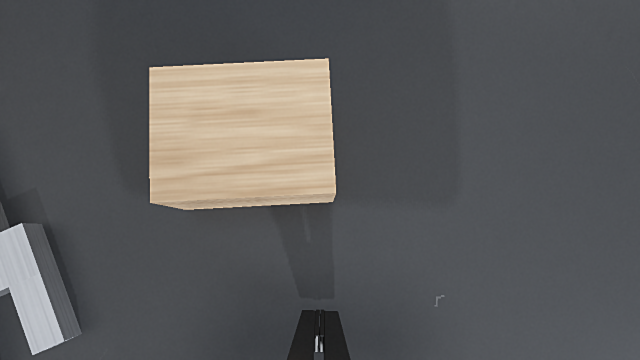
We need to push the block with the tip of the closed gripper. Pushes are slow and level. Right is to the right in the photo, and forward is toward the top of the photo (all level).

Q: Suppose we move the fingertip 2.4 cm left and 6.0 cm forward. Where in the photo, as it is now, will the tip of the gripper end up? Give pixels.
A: [263, 171]

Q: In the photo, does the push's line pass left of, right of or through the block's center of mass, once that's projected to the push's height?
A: Through it

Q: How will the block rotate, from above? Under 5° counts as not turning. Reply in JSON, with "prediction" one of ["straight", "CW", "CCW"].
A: {"prediction": "straight"}
